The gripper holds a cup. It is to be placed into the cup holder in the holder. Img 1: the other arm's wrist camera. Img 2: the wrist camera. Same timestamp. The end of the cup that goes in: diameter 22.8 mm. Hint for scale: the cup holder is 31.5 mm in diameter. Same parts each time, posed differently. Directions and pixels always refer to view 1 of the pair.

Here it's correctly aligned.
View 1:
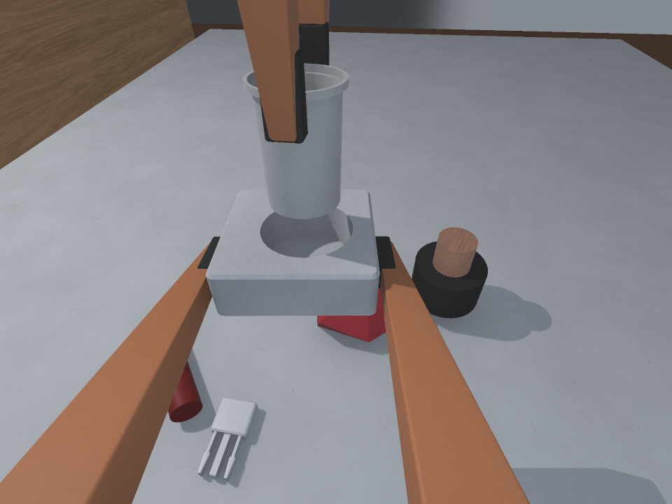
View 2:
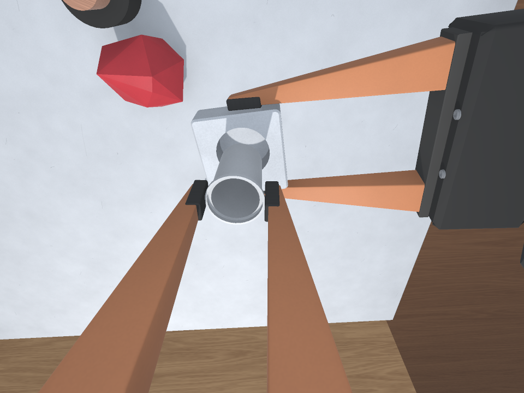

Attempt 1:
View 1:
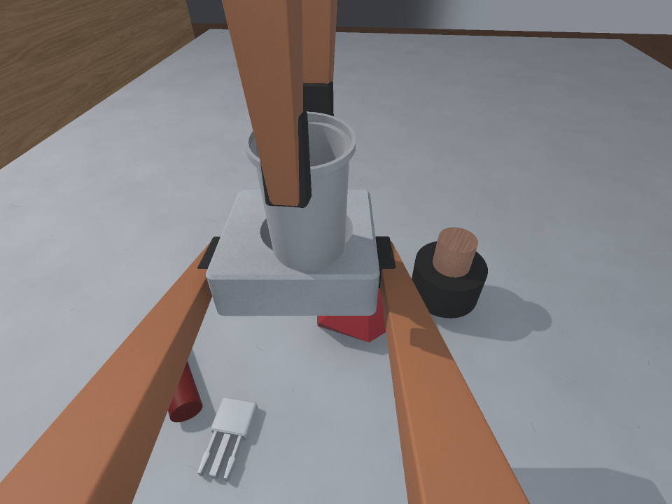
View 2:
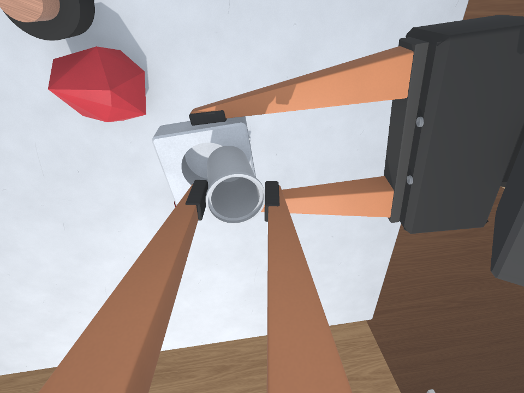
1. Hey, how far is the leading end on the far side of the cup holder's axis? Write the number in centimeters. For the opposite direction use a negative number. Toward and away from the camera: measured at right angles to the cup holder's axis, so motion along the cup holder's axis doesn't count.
-1.0
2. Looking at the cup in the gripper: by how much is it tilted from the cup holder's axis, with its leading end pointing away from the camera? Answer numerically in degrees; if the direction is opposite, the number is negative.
7.1
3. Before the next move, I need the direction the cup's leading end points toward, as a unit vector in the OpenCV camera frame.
[0.00, 0.69, 0.73]

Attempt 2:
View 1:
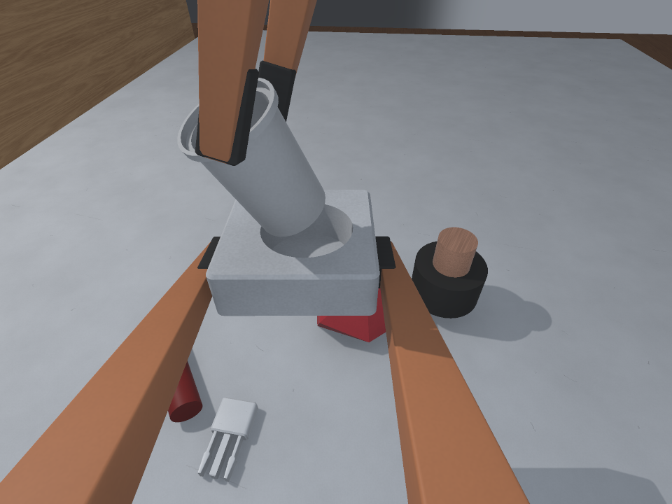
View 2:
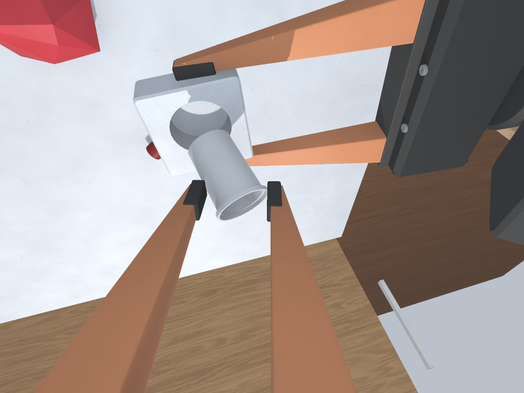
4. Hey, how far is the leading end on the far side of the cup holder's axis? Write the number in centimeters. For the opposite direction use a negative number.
-0.2
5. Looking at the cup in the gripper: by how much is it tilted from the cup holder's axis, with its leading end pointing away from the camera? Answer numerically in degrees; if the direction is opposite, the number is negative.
13.8
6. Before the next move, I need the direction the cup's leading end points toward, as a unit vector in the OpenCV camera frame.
[0.35, 0.52, 0.78]
